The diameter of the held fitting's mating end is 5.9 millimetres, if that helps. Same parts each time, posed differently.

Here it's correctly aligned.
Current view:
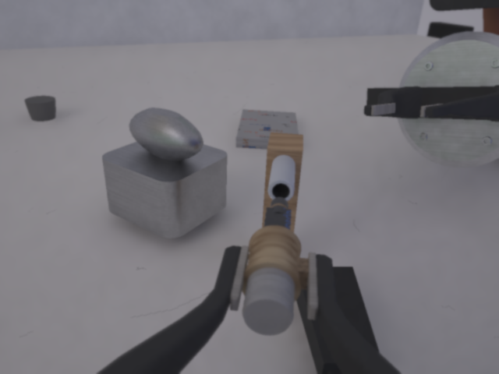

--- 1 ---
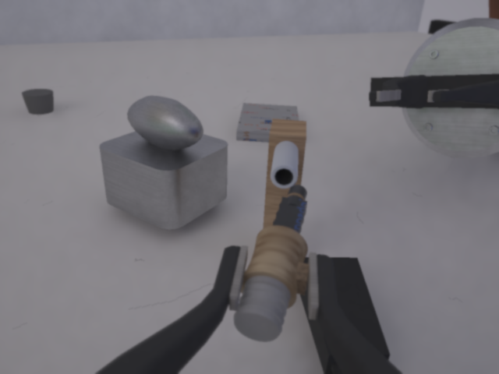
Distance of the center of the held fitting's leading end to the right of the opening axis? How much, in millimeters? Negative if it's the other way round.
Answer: 5.0

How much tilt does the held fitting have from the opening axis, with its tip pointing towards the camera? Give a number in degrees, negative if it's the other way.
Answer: 11

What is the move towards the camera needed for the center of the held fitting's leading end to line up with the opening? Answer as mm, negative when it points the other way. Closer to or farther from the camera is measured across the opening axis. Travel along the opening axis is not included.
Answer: 1.2
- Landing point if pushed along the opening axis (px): [298, 181]
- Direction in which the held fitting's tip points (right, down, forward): [0.26, -0.61, 0.75]

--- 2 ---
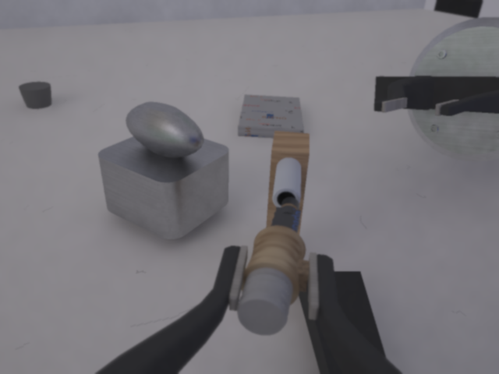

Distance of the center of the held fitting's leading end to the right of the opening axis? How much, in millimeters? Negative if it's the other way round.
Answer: 1.6

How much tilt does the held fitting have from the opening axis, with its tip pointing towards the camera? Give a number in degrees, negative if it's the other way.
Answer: -3

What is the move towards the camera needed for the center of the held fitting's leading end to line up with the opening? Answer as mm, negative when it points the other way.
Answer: 1.3
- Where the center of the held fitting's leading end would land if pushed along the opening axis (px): [290, 203]
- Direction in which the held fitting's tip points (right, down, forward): [0.20, -0.47, 0.86]

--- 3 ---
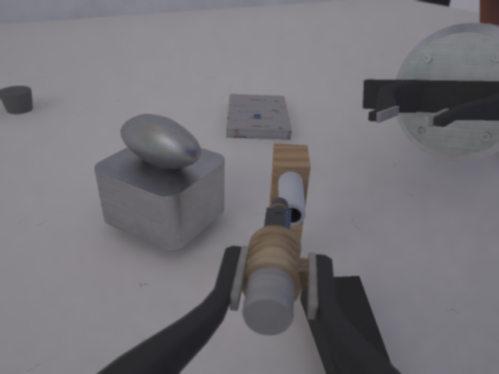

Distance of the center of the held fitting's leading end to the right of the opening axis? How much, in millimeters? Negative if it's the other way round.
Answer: -4.2

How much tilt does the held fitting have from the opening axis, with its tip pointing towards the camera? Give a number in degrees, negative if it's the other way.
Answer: -5

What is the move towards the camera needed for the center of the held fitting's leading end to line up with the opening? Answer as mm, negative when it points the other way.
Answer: -5.8
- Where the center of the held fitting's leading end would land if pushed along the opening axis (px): [279, 201]
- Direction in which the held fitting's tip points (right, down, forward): [0.10, -0.47, 0.88]

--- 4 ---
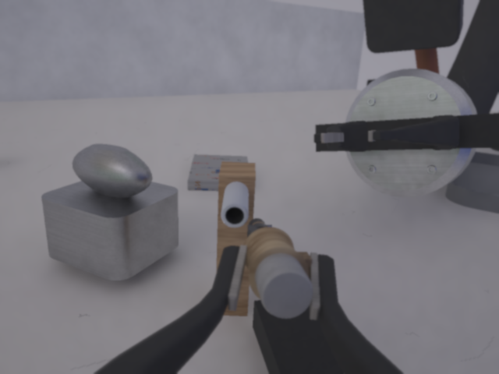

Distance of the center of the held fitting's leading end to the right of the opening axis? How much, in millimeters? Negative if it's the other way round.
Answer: 7.6

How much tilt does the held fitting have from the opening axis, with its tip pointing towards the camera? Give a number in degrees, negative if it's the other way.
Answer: -8

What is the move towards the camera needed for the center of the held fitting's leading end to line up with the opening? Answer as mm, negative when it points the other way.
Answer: 3.5
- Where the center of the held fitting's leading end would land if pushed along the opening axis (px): [256, 225]
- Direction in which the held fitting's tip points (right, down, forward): [-0.13, -0.22, 0.97]

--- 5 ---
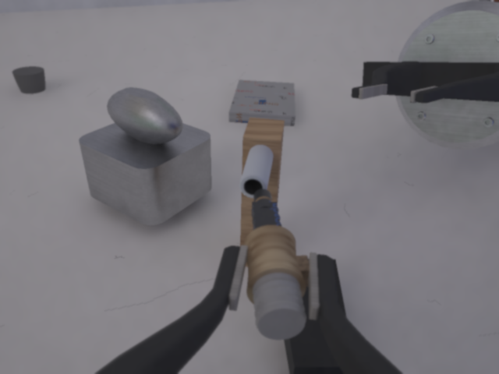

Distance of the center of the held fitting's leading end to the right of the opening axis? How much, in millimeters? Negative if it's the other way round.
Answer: 3.7

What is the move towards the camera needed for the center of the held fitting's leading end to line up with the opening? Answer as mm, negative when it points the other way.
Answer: 1.5
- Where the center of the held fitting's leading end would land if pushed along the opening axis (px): [262, 193]
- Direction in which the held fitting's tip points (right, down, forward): [-0.07, -0.56, 0.83]

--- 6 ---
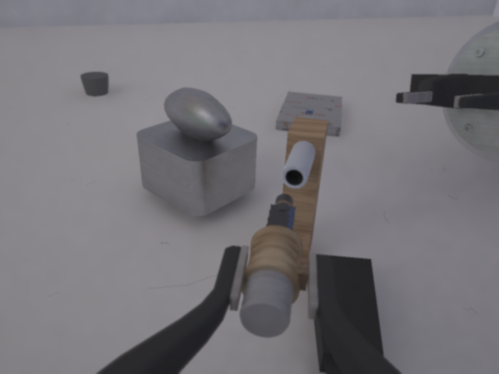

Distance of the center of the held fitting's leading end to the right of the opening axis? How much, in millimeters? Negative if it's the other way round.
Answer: -0.3

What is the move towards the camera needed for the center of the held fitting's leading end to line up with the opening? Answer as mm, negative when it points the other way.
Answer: 3.0
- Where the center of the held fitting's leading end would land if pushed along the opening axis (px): [290, 184]
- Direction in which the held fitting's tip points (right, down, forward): [0.15, -0.51, 0.85]
